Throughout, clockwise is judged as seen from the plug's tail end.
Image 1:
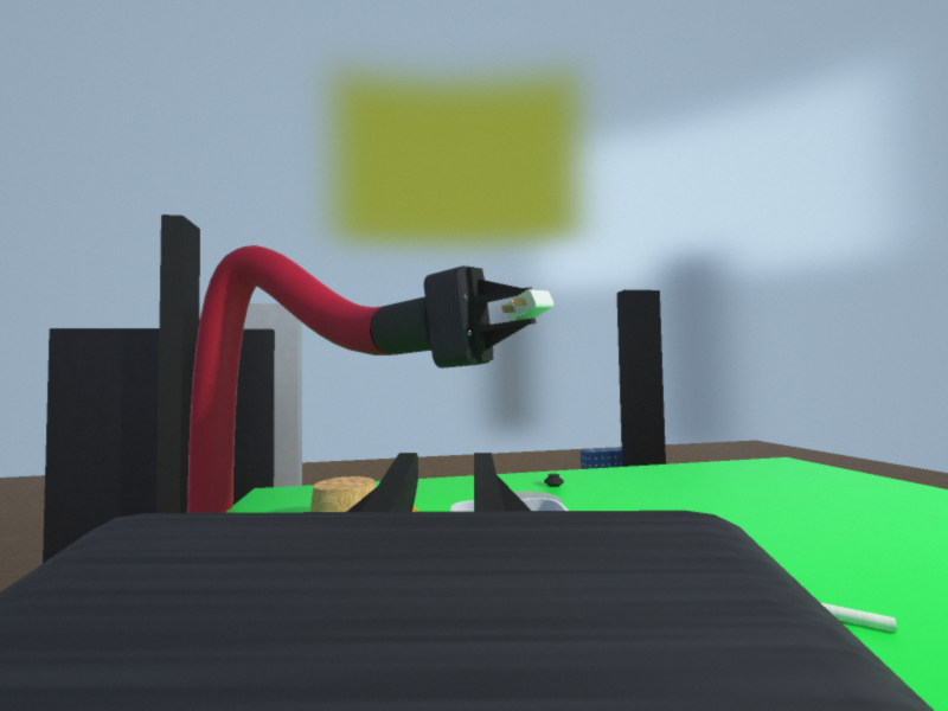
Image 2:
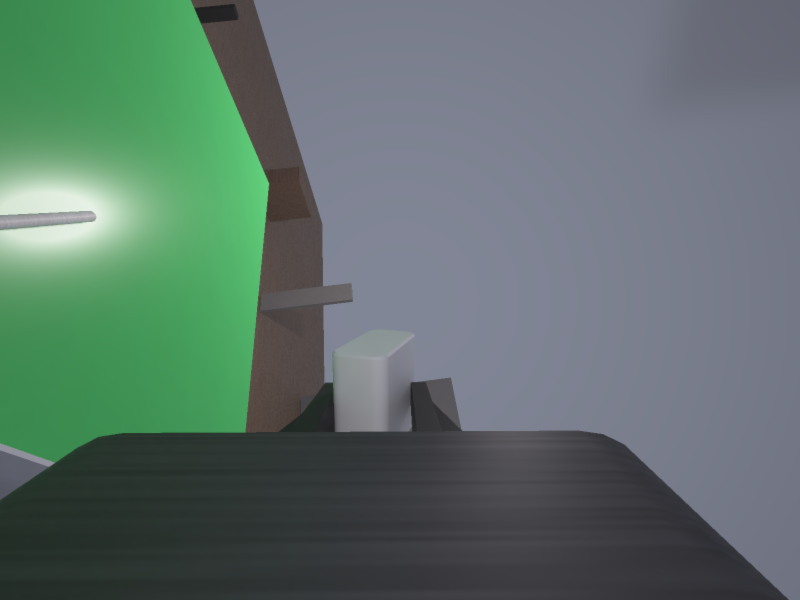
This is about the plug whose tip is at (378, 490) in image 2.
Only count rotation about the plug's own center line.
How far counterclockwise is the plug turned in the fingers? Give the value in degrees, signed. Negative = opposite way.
-19
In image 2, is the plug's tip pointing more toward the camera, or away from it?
Away
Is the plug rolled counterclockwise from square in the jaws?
No
